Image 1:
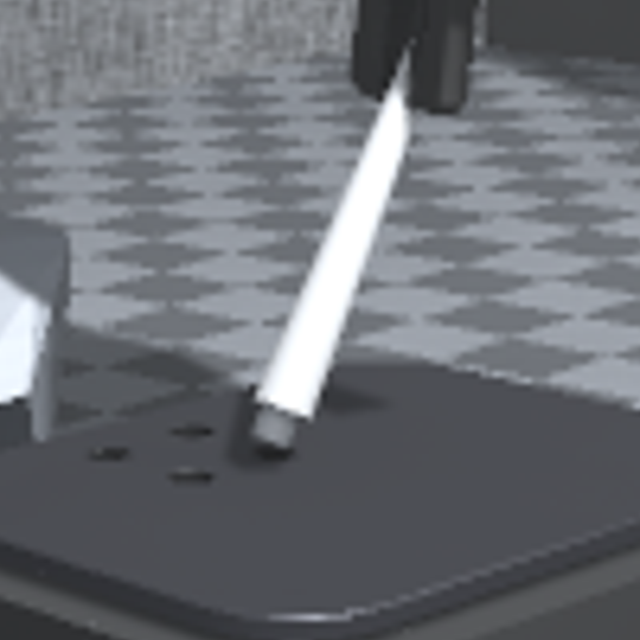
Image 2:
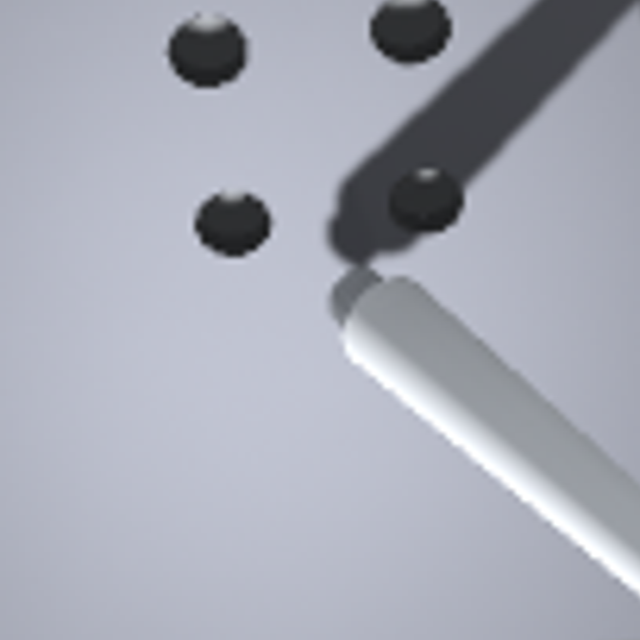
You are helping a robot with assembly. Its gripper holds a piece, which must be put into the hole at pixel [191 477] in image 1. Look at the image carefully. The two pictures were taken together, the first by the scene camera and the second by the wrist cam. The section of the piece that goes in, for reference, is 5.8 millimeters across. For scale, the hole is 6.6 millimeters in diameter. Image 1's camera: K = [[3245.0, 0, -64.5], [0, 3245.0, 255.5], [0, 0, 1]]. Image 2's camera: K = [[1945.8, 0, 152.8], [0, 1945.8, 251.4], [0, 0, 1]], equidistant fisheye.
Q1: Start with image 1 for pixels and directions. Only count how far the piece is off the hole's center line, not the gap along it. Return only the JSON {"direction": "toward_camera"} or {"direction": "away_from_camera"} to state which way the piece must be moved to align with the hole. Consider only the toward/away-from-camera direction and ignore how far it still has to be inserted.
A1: {"direction": "toward_camera"}

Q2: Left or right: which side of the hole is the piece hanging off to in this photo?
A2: right

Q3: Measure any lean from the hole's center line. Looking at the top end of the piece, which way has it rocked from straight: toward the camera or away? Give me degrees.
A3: Away from the camera, 20°

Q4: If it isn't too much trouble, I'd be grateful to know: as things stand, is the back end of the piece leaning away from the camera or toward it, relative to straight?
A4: Away

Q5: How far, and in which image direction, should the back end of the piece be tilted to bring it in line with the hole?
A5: 22° to the left

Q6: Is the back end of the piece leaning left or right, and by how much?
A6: Right, 22°
